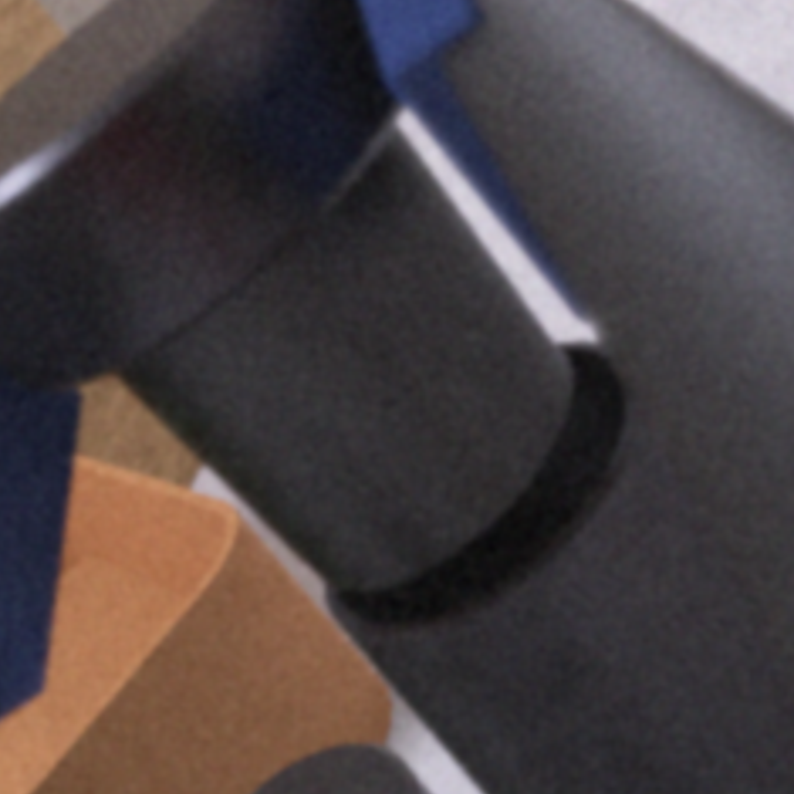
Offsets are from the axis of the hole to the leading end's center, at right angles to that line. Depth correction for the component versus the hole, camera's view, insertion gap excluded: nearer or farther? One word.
farther

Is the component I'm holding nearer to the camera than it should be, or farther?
It's nearer than it should be.

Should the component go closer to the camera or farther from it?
Farther
